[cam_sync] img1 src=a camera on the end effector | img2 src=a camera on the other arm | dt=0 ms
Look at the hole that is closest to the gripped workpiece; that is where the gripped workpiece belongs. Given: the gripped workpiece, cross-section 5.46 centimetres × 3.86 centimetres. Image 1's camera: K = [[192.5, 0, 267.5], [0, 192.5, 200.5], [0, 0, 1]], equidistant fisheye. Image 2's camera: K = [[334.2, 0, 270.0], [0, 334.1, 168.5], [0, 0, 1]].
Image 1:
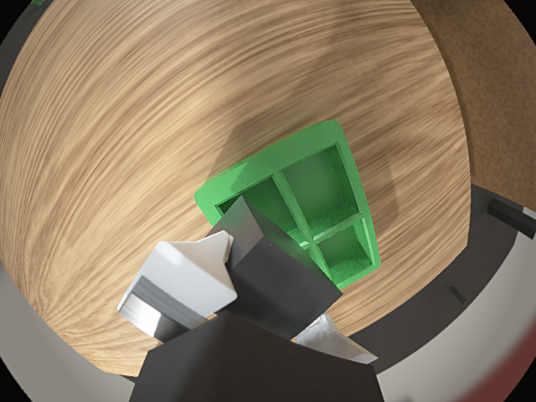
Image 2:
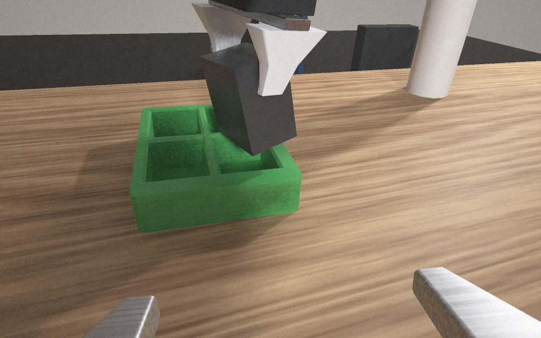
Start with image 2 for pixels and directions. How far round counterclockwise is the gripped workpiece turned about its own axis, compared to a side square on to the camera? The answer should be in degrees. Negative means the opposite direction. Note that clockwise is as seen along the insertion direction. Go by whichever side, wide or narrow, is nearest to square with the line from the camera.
26
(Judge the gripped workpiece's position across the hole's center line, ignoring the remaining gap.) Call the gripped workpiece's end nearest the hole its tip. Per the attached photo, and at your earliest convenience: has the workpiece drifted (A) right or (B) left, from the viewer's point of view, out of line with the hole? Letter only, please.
A
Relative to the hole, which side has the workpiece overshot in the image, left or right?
Right
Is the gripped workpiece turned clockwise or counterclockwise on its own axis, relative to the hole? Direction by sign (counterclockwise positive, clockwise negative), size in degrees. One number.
18
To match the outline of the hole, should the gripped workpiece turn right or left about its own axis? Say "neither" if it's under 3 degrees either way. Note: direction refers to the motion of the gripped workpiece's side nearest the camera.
left
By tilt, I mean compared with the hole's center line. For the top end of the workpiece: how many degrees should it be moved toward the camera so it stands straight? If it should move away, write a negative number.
-2°
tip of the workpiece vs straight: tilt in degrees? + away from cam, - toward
+2°
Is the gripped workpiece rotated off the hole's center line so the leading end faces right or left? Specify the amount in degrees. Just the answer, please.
right, 11 degrees
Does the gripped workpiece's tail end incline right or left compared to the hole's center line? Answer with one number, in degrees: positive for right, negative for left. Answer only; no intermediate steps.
-11
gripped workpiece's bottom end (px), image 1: (252, 241)
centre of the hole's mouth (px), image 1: (264, 226)
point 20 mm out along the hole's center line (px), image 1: (266, 239)
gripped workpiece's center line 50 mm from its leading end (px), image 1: (272, 287)
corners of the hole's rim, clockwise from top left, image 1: (217, 206), (272, 177), (305, 242), (258, 265)
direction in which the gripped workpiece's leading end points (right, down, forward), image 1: [-0.25, -0.25, 0.94]
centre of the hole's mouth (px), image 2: (243, 150)
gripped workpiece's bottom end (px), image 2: (256, 133)
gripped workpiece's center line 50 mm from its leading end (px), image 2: (243, 70)
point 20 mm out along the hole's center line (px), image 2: (243, 127)
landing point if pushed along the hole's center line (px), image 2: (255, 149)
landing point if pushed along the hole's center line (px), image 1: (252, 231)
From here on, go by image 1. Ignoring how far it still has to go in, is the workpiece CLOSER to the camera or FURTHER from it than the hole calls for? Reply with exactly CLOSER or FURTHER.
FURTHER
